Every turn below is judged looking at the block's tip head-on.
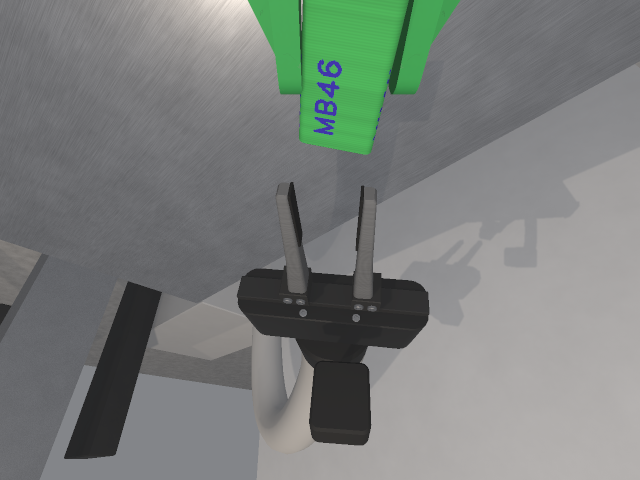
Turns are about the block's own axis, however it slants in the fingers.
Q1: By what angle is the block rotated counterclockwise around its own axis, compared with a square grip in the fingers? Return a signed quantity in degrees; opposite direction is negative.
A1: 12

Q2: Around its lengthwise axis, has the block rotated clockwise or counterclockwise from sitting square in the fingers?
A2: counterclockwise
